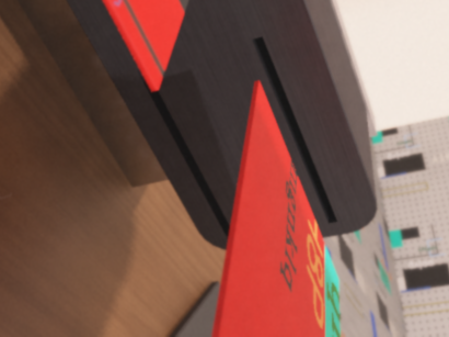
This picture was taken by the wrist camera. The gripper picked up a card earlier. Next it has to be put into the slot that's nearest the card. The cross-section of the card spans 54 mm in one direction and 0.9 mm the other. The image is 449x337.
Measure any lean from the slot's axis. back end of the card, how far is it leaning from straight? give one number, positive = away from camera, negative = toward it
-4.0°

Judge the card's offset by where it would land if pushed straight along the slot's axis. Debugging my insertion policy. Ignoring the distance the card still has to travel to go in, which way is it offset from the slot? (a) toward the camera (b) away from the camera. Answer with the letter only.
b
